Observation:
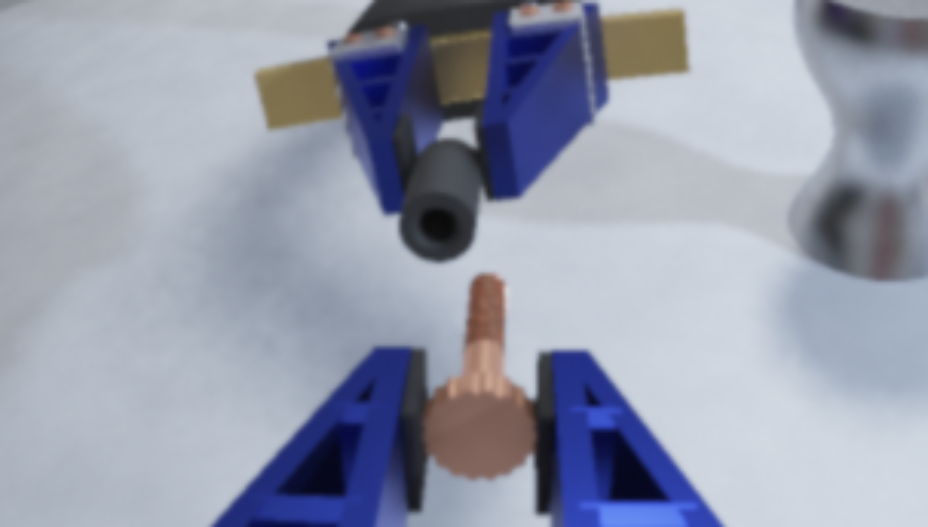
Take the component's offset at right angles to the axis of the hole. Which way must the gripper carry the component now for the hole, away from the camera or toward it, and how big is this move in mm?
Toward the camera, 2.8 mm.
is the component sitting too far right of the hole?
yes
